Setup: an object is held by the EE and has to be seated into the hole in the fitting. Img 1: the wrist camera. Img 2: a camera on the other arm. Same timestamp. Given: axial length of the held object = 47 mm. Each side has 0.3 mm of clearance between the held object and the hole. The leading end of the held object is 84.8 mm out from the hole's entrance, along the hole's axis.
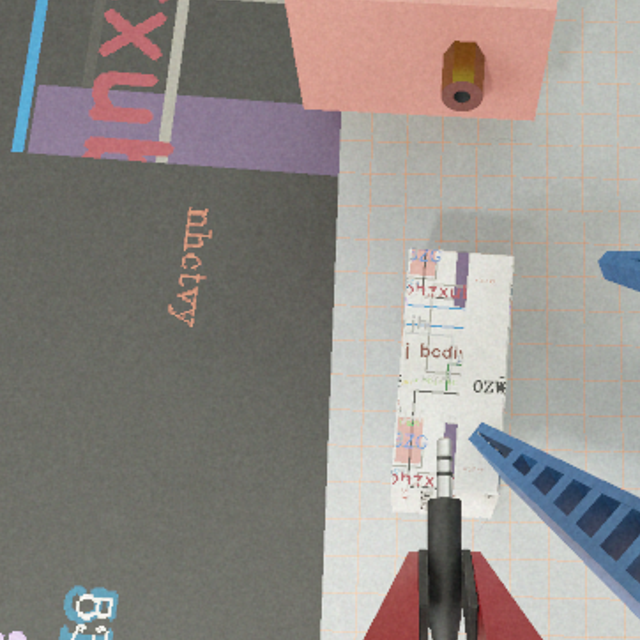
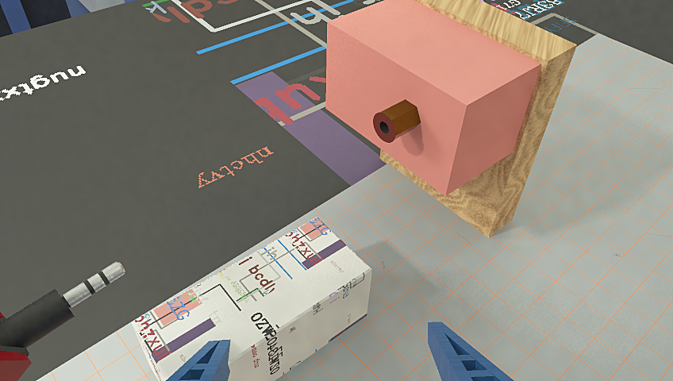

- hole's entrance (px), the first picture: [462, 96]
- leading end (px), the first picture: [444, 438]
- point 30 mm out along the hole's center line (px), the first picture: [456, 212]
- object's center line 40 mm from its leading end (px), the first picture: [444, 617]
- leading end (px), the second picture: [122, 266]
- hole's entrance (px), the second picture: [384, 127]
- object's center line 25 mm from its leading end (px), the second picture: [15, 334]
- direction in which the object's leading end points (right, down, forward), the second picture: [0.73, -0.51, 0.46]
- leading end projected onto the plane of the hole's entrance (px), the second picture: [384, 127]
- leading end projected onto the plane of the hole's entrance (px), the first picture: [461, 96]
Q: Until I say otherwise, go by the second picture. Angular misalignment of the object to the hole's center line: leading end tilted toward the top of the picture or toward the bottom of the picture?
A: up
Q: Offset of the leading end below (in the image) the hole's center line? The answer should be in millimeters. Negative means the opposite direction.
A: 0.0
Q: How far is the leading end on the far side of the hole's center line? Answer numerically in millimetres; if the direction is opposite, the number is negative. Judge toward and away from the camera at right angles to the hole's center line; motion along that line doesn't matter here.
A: 0.1
